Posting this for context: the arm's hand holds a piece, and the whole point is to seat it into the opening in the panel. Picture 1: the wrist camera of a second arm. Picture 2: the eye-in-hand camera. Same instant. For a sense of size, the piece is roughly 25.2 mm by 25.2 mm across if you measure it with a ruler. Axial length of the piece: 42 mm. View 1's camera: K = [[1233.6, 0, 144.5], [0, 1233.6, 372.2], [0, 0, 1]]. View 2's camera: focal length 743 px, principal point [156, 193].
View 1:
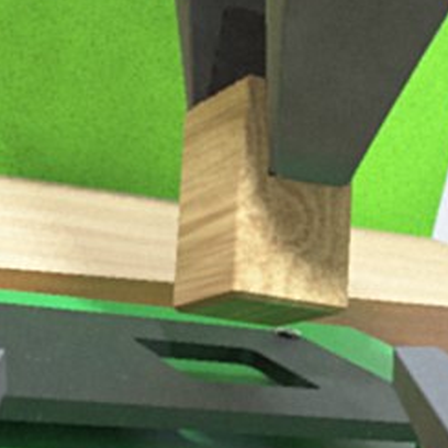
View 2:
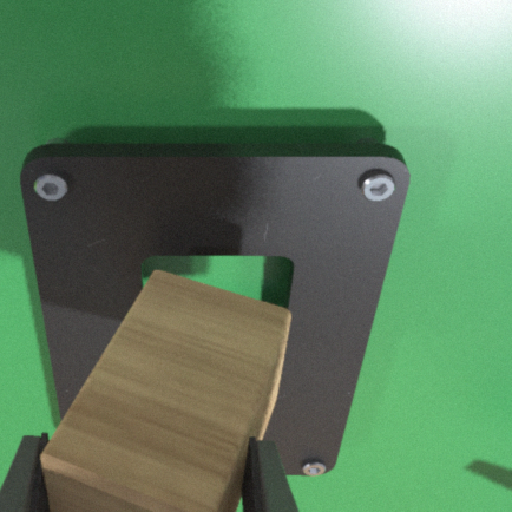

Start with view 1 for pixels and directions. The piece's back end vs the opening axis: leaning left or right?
Left
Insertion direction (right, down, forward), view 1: [-0.19, 0.95, 0.23]
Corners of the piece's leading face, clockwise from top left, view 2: [161, 270], [286, 308], [271, 392], [159, 354]
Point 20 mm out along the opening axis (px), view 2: [220, 393]
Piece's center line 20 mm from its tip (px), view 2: [177, 419]
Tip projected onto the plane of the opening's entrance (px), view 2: [215, 291]

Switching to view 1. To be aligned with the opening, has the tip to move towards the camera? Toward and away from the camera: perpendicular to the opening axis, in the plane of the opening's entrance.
Yes

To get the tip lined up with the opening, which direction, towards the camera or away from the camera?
Towards
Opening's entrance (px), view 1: [225, 362]

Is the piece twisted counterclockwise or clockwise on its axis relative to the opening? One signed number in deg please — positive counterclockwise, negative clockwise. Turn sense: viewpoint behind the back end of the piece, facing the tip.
-1
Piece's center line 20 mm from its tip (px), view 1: [263, 212]
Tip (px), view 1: [257, 313]
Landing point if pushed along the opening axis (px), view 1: [246, 364]
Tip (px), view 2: [218, 333]

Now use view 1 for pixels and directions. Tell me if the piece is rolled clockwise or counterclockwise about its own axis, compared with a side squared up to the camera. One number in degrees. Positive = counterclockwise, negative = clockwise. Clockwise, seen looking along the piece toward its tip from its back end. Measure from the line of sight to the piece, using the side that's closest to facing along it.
31
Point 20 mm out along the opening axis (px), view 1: [247, 262]
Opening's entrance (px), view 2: [215, 307]
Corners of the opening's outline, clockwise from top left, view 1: [129, 336], [252, 348], [326, 390], [193, 380]
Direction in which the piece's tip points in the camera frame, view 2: [0.39, -0.56, 0.73]

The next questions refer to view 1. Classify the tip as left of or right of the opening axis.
Right

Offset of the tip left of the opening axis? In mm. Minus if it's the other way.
-4.1
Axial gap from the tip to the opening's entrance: 10.4 mm

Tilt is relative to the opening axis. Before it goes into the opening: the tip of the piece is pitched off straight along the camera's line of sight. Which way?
Toward the lens
